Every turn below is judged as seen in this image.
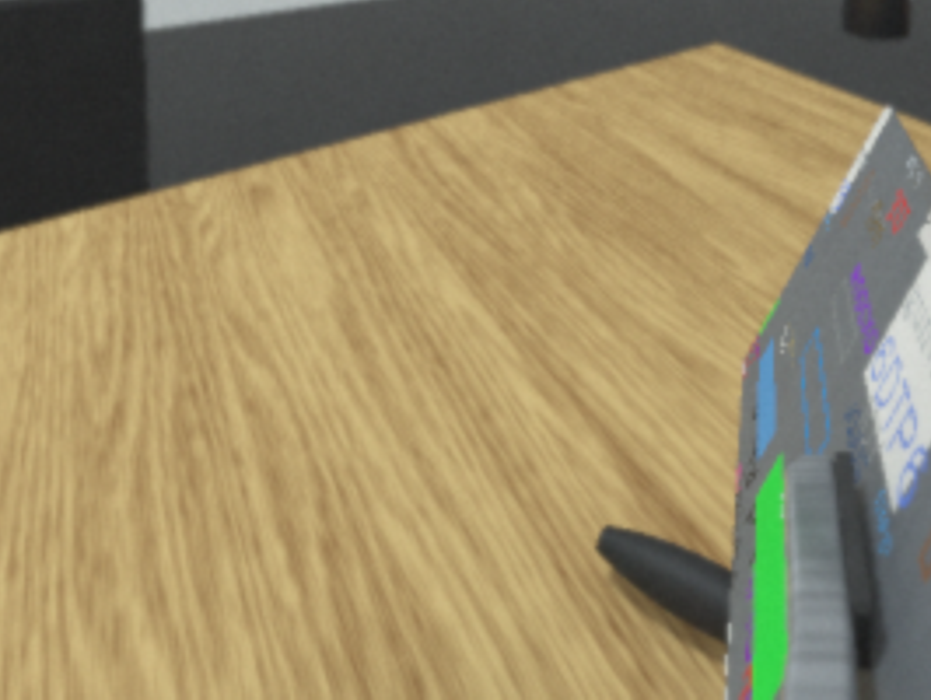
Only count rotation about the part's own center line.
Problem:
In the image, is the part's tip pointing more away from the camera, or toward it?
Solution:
away

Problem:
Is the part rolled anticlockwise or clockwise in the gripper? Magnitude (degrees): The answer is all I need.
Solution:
29 degrees clockwise
